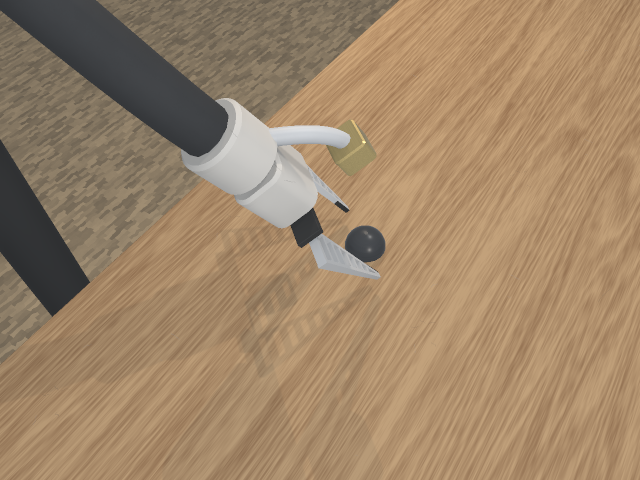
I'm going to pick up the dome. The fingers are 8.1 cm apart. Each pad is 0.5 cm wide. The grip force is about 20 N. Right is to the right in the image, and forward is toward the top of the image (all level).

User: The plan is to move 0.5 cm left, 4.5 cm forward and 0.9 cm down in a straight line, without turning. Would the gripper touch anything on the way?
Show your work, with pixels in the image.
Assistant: Path of the gripper's tip: (361, 241) to (354, 212)
Height above the table: 1.4 cm to 0.6 cm
After 2.7 cm, a finger hits the dome at (369, 255).
Answer: Yes.
